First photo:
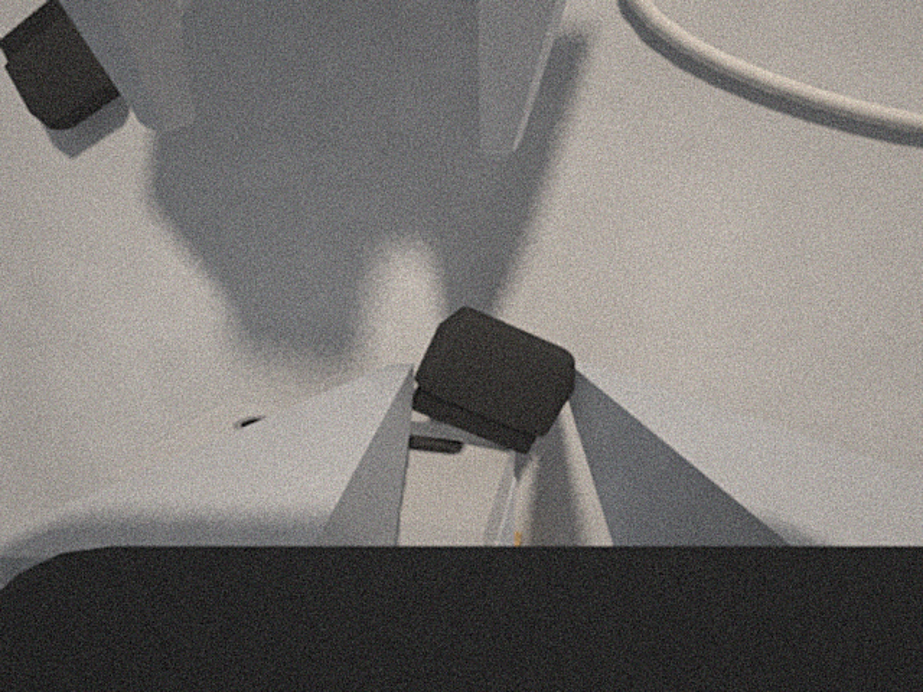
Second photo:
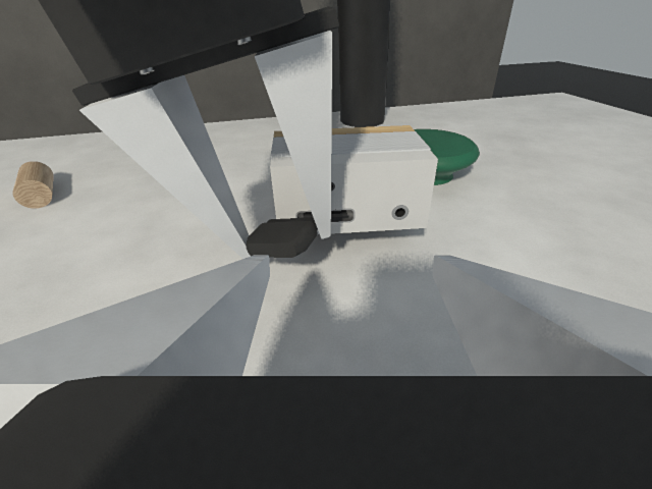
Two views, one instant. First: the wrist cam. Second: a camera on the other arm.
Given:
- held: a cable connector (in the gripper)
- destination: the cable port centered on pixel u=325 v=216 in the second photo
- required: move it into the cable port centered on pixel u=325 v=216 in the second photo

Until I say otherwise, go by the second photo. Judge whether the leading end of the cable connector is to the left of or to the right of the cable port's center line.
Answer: left
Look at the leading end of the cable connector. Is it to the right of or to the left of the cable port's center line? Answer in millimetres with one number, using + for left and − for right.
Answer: 18
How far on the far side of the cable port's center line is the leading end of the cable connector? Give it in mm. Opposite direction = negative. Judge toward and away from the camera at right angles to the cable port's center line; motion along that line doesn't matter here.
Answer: -1
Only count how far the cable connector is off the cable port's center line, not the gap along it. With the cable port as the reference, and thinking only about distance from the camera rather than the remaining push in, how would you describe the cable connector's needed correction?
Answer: Further from the camera
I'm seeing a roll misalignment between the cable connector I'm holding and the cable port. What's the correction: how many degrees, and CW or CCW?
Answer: 14° CW
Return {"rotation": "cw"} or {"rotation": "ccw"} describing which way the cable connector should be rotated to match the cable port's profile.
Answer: {"rotation": "cw"}
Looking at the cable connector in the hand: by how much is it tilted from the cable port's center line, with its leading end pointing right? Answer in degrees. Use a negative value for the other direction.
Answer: 25
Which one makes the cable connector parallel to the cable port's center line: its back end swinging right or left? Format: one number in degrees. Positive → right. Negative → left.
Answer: 25
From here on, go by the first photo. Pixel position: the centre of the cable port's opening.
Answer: x=401, y=440
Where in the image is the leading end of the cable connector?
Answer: x=469, y=426
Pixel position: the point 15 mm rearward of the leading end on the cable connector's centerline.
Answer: x=497, y=375
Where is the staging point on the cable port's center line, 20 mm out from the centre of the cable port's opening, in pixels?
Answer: x=398, y=365
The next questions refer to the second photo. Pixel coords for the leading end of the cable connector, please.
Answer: x=293, y=223
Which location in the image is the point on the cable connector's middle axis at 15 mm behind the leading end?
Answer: x=280, y=238
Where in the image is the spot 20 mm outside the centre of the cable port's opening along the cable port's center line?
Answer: x=328, y=236
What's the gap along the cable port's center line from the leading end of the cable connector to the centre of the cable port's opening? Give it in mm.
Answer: 7 mm
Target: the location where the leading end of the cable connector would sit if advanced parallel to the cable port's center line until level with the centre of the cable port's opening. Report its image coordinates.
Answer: x=293, y=217
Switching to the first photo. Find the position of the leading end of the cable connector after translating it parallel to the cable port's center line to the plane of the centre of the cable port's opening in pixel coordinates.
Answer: x=469, y=450
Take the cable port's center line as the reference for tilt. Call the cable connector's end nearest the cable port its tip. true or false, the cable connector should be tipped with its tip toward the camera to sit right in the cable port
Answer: true
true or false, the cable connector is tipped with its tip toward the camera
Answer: false
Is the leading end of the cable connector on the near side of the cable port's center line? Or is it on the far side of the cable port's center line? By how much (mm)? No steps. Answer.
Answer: 6 mm to the near side
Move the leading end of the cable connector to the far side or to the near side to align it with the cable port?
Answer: far side
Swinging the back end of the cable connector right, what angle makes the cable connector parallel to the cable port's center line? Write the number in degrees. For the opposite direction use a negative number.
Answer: -24
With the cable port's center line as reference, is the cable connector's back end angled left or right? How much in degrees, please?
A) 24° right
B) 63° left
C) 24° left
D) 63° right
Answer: A
